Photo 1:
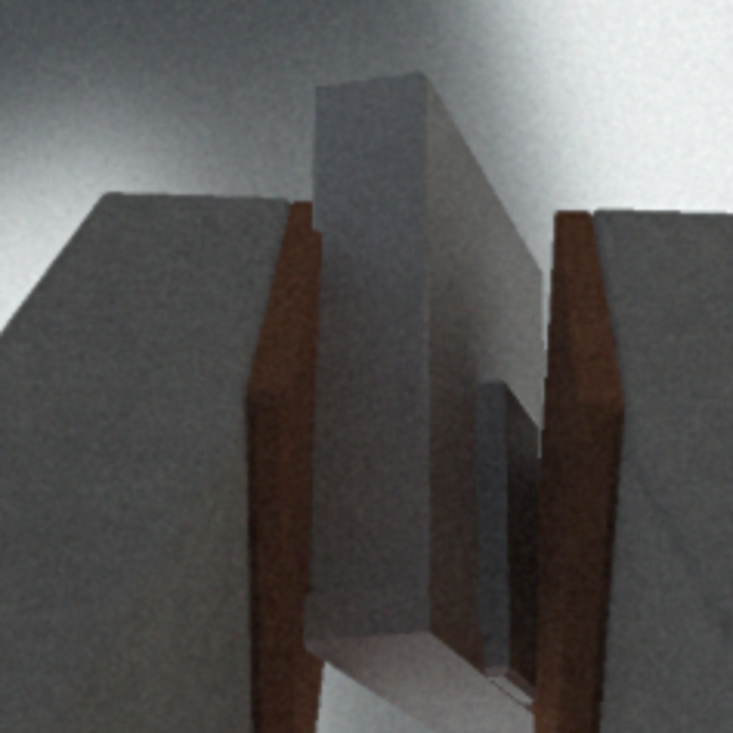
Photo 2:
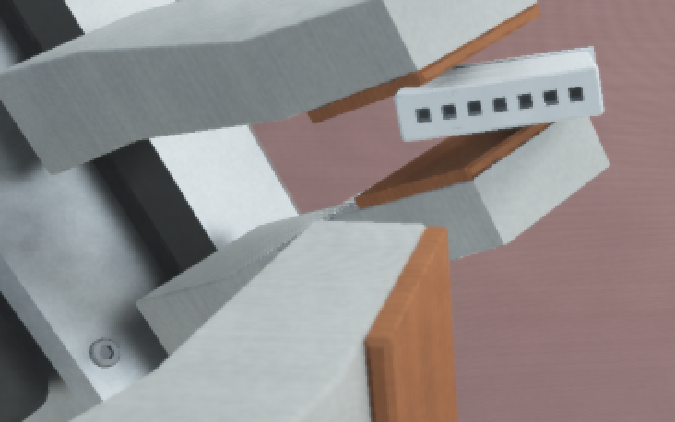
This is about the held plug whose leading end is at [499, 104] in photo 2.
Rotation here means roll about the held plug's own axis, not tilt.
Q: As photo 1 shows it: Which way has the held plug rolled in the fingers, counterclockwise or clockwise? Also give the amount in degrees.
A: counterclockwise, 16°
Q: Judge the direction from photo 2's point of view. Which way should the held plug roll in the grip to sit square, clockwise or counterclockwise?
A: counterclockwise
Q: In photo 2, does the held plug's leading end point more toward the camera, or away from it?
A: toward
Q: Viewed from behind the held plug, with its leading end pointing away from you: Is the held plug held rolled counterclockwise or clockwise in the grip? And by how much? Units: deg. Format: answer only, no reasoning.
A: counterclockwise, 16°
